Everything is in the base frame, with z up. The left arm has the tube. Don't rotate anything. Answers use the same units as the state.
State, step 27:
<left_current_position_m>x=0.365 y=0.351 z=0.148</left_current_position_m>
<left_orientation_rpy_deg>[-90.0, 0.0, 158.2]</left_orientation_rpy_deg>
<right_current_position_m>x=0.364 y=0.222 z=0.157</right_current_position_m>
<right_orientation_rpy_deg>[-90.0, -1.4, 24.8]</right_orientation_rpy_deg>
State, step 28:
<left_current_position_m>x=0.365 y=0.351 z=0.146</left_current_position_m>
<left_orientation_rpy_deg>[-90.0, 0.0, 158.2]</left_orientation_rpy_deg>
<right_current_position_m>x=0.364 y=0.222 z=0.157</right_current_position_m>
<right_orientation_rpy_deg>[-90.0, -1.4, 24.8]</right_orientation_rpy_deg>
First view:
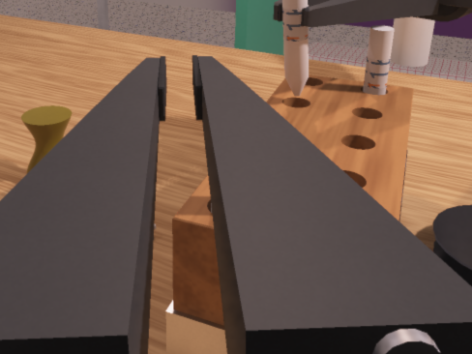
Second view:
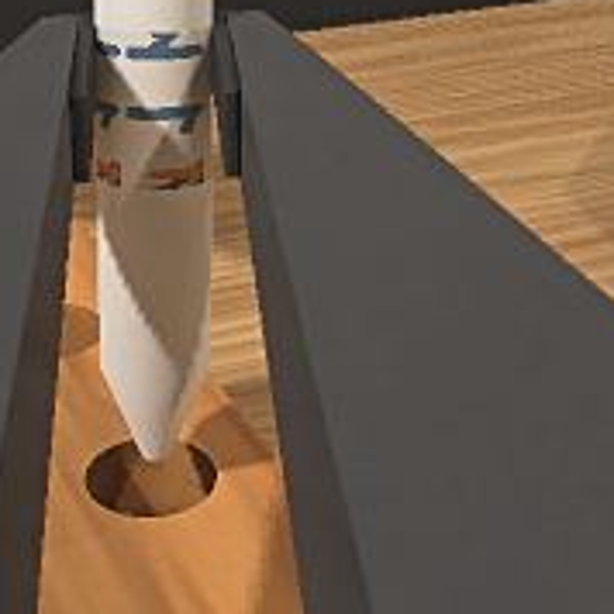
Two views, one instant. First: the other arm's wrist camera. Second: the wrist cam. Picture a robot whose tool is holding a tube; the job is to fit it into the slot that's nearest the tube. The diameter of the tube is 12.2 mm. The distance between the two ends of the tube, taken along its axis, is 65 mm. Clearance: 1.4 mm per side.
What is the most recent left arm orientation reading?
[-90.0, 0.0, 158.2]

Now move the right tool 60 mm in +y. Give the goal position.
x=0.364 y=0.282 z=0.157
